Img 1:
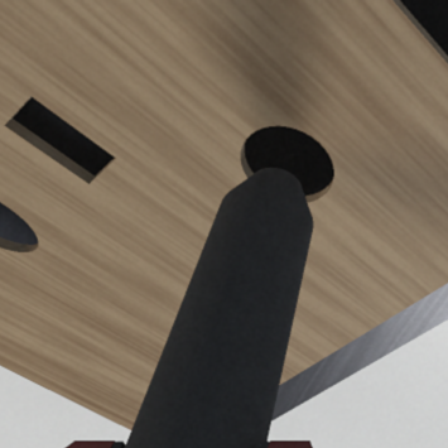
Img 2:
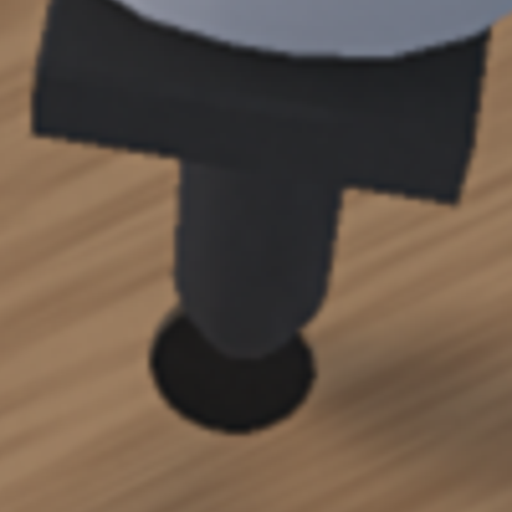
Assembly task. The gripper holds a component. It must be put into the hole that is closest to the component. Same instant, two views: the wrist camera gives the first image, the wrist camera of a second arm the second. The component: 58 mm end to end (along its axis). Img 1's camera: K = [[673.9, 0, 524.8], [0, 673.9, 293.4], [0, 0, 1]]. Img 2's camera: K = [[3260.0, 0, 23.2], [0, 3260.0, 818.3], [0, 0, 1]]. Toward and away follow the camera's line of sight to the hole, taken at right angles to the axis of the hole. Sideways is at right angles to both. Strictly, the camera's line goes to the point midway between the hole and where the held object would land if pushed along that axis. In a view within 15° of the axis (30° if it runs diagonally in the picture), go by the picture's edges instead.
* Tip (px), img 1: (276, 188)
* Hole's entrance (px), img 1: (287, 166)
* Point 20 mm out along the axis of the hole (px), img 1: (252, 250)
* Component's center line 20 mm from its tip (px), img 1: (248, 282)
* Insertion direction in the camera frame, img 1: [-0.03, -0.68, 0.73]
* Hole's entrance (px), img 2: (233, 359)
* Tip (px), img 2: (246, 318)
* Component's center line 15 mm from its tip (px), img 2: (256, 226)
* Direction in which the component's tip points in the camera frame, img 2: [0.01, 0.31, 0.95]
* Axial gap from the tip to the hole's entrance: 0.0068 m
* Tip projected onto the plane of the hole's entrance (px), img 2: (240, 361)
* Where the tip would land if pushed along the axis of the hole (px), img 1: (287, 163)
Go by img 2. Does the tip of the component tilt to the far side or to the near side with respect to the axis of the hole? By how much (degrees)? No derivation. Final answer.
3.7° to the far side
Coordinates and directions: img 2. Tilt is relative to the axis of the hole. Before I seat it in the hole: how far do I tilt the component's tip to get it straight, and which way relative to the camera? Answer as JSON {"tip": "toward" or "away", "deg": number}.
{"tip": "toward", "deg": 3.7}
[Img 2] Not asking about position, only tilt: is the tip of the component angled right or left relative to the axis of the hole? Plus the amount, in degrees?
0.5° right
